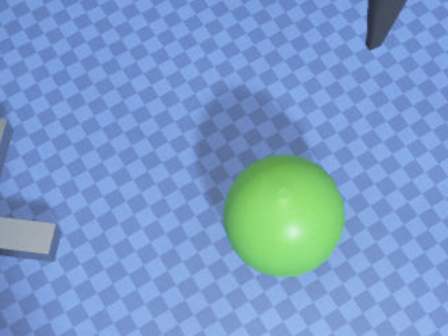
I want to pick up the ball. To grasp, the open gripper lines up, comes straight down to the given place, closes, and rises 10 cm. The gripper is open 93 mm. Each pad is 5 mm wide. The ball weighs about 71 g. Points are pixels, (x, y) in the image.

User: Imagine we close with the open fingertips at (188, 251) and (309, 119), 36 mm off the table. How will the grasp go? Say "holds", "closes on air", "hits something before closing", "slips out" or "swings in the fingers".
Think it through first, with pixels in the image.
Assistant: Way in: clear.
The fingers overlap it by 17 mm from their tips.
They meet a corner or a slope.
That's too steep for friction to hold.
Answer: slips out
